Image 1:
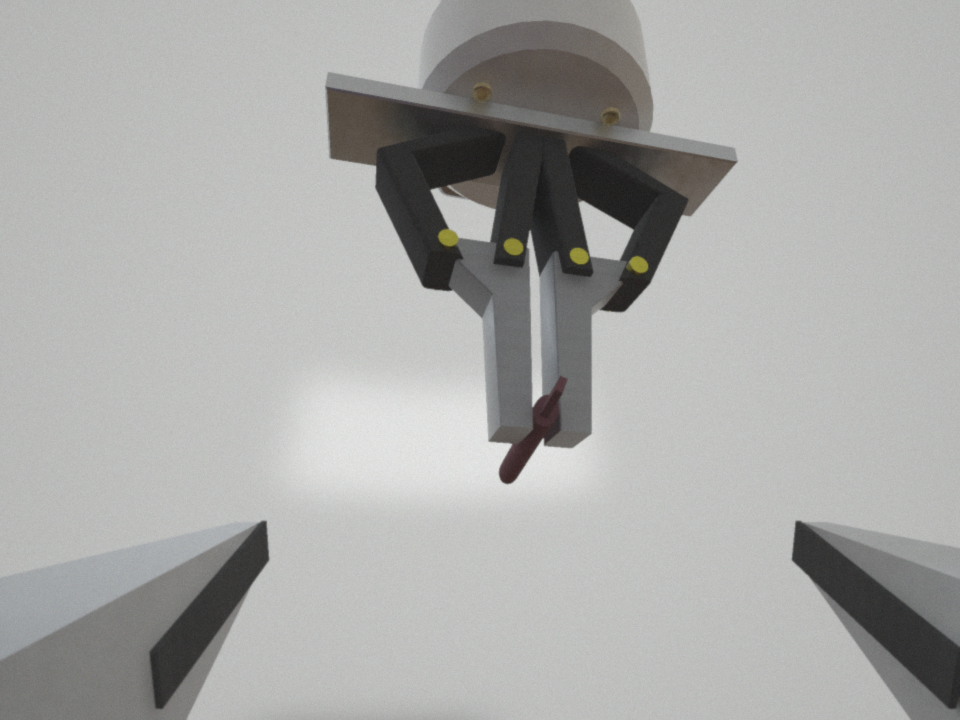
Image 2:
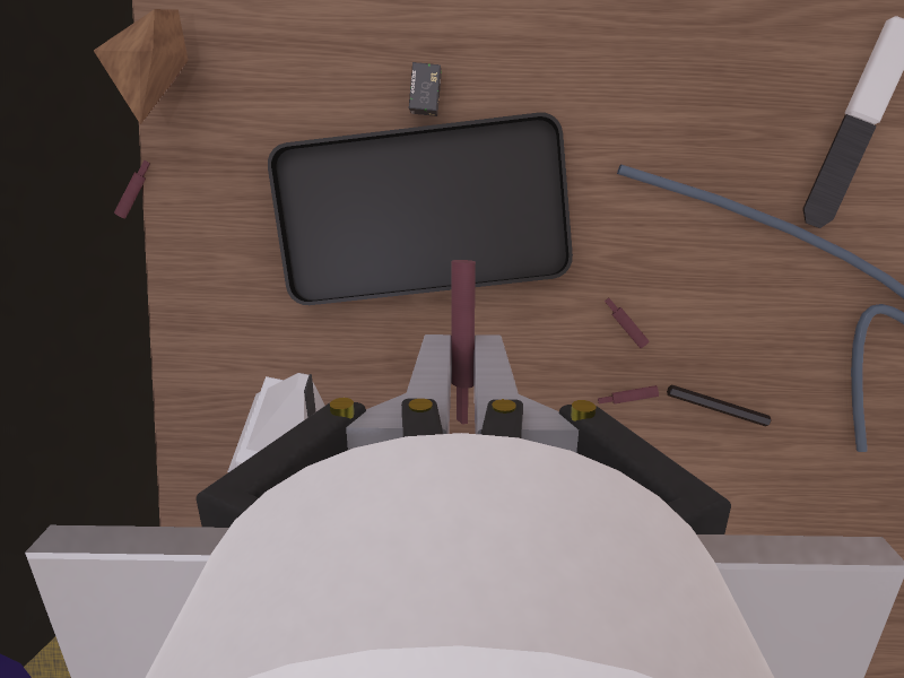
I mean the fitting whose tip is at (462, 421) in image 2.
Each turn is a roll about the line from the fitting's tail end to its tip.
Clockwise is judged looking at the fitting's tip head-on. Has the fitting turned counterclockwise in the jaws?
no
